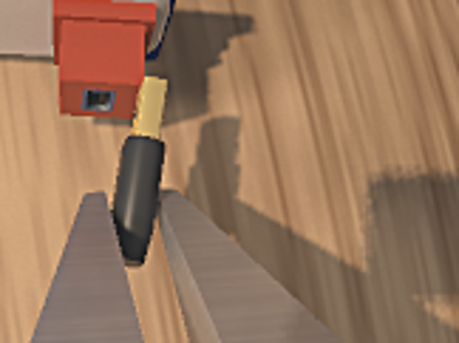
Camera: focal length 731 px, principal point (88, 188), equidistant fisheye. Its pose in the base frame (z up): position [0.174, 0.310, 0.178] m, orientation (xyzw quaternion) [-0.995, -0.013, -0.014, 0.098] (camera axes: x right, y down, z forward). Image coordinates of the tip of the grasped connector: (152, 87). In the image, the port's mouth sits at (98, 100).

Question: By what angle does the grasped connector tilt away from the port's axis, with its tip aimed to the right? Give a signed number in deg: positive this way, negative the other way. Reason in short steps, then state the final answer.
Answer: Tip at (152, 87)
30 mm back along its center line: (128, 239)
If it were straight, that would be at (147, 241)
The difference has a component of 19.0 px to the left
At about 5.41 px/mm, that's 19.0 / 5.41 = 3.5 mm
Its rear end leans asin(3.5 / 30) = 7° that way, so its tip points to the right
Answer: +7
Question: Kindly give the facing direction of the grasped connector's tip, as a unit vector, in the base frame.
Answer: [0.14, 0.99, 0.00]
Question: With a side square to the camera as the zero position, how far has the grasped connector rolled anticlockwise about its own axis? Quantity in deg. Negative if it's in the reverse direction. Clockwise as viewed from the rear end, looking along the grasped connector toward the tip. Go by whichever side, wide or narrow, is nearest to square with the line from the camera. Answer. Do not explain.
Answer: -5
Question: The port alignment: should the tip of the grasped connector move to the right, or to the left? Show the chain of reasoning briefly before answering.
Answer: Tip at (152, 87), port at (98, 100)
Gap along the axis ≈ 1.7 mm
Pushed straight in, it lands at (152, 79)
Its miss has a component of 53.5 px to the right
Scale that way ≈ 4.89 px/mm
Offset = 53.5 / 4.89 = 10.9 mm
Answer: left
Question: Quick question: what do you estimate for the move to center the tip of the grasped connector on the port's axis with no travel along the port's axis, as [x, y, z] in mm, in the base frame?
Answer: [-9.9, 0.3, -15.6]
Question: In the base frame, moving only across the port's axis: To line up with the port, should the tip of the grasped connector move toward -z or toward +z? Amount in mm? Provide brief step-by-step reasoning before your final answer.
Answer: Move to the right ≈ -10.9 mm, along [1.00, -0.03, 0.06]
Move away from the viewer ≈ 15.0 mm, along [0.06, 0.00, -1.00]
z: -10.9 × 0.06 + 15.0 × -1.0 = -15.7 mm
Answer: 15.7 mm -z
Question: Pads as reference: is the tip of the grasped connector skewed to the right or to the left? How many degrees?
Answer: 13 deg right
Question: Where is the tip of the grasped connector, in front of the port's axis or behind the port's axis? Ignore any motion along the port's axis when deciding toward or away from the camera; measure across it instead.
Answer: in front
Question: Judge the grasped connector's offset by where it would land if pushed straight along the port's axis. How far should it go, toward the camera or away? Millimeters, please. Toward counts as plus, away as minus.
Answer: -15.0 mm
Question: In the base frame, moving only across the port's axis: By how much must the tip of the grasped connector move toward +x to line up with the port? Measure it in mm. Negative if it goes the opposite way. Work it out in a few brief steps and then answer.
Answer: Move to the right ≈ -10.9 mm, along [1.00, -0.03, 0.06]
Move away from the viewer ≈ 15.0 mm, along [0.06, 0.00, -1.00]
x: -10.9 × 1.0 + 15.0 × 0.06 = -10.0 mm
Answer: -10.0
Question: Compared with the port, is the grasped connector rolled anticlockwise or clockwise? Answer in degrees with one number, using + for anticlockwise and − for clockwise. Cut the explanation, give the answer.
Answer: -1
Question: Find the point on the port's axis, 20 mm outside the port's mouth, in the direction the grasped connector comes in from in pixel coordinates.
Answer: (93, 192)
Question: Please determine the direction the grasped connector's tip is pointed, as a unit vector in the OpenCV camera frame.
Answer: [0.17, -0.97, 0.19]
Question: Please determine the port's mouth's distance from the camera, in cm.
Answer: 15.7 cm
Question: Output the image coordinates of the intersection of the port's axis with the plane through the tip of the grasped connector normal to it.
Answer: (97, 108)
